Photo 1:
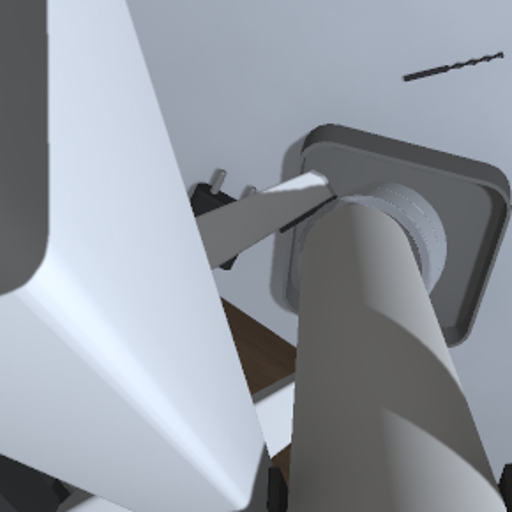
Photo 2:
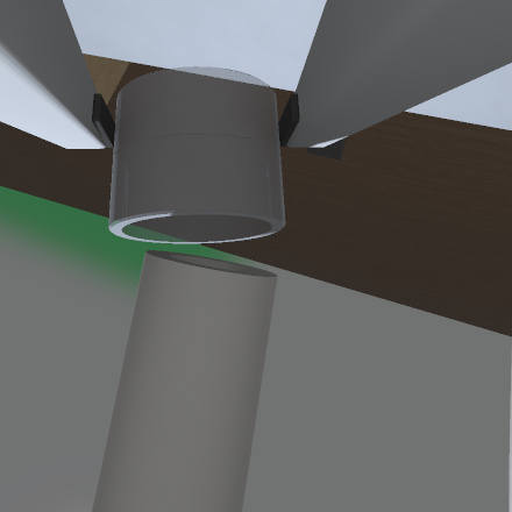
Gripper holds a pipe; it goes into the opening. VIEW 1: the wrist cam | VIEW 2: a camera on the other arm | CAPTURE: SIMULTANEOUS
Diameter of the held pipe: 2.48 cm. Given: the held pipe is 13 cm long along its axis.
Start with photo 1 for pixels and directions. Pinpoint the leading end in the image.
(357, 260)
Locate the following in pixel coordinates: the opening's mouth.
(363, 267)
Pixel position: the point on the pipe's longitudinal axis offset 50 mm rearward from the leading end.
(369, 343)
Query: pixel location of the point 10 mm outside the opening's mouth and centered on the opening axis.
(353, 277)
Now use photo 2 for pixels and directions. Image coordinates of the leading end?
(211, 263)
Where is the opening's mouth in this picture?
(198, 230)
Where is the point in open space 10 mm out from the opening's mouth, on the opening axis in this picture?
(198, 286)
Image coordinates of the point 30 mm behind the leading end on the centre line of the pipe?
(179, 442)
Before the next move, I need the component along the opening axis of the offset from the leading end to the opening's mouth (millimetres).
5.8 mm
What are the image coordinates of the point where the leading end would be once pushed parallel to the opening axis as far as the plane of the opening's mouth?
(211, 231)
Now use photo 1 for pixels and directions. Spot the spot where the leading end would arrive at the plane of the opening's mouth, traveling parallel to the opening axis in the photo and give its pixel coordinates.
(363, 255)
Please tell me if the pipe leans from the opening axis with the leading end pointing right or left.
left
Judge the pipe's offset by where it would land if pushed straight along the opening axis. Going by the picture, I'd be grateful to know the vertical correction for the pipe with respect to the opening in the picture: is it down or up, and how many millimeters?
Down, 2.9 mm
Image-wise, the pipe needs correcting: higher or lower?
Lower
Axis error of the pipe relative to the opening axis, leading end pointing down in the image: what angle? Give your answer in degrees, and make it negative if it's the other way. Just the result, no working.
-4
